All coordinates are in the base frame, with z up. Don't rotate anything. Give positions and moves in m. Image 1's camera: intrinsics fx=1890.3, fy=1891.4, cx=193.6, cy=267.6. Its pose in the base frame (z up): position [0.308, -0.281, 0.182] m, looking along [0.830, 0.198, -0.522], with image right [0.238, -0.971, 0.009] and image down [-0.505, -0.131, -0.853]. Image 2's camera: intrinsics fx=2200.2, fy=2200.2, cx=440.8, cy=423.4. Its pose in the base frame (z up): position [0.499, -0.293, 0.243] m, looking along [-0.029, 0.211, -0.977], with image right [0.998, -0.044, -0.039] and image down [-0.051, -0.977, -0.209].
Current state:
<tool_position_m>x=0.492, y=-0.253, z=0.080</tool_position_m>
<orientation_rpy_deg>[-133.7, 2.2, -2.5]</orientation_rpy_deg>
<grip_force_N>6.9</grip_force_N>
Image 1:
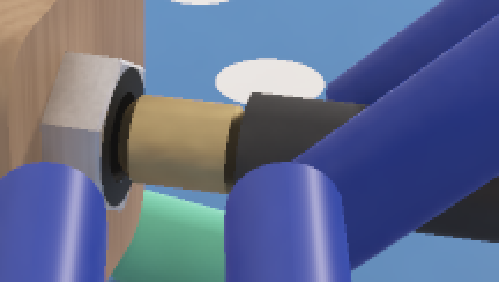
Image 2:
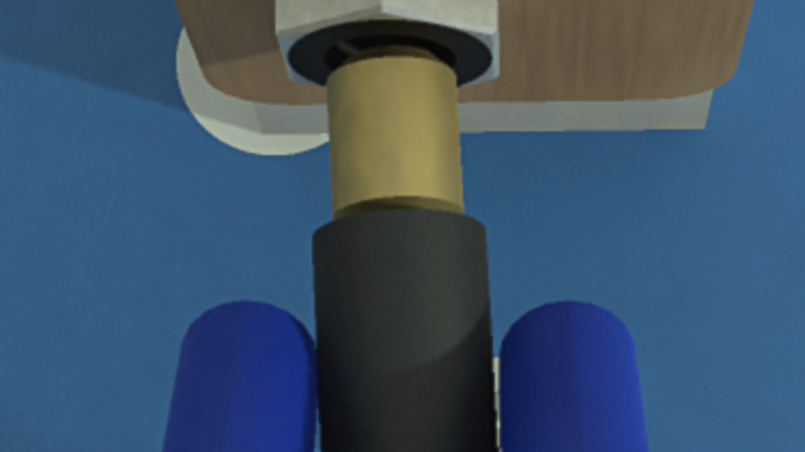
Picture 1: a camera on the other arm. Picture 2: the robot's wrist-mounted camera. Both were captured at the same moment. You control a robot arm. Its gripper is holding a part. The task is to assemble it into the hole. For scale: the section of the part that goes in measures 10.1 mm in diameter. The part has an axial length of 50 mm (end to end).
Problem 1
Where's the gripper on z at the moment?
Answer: 0.080
